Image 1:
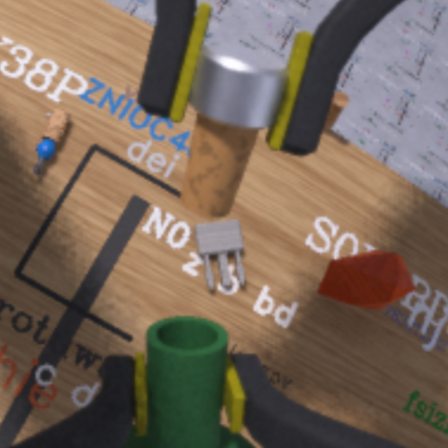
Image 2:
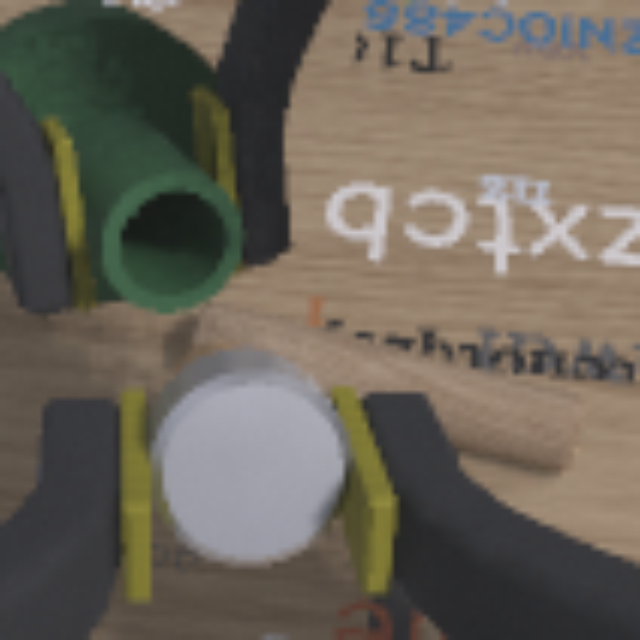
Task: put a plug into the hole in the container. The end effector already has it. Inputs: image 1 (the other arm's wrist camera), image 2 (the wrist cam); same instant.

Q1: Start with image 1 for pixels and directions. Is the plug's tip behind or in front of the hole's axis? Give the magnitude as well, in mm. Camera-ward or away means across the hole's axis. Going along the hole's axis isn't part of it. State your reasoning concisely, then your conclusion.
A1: Image 1: tip at (205, 204), hole at (187, 334)
Image 2: tip at (220, 390), hole at (173, 243)
Let g be the gap along the axis, d the offset away from image 1's camera, and s the offset to the right in image 1
s ≈ 2.6 mm
In image 1 it looks 27.3 mm out along the axis: 0.88 g + 0.48 d - 0.01 s = 27.3
In image 2 it looks -6.6 mm across the axis (right is positive): -0.61 d - 0.79 s = -6.6
Solving: g = 27.0 mm, d = 7.5 mm
Answer: Behind, 7.5 mm
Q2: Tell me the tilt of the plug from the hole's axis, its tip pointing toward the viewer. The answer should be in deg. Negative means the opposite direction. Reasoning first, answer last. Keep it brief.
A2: If it were straight, the plug would be seen about 74° from end-on
It's seen about 63° from end-on
Its back end leans 74 - 63 = 11° toward the viewer, so its tip points away from the viewer
Answer: -11
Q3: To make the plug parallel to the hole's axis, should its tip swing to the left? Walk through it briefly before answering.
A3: Tip at (205, 204)
30 mm back along its center line: (242, 69)
If it were straight, that would be at (209, 60)
The difference has a component of 32.0 px to the right
At about 5.18 px/mm, that's 32.0 / 5.18 = 6.2 mm
Its back end leans asin(6.2 / 30) = 12° that way, so its tip points to the left
Answer: No
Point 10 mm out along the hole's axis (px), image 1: (189, 292)
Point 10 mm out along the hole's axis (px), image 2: (196, 270)
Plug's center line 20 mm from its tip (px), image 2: (238, 436)
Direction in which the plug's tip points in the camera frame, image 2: [-0.06, -0.04, 1.00]
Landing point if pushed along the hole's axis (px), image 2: (154, 304)
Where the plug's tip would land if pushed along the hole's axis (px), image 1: (200, 319)
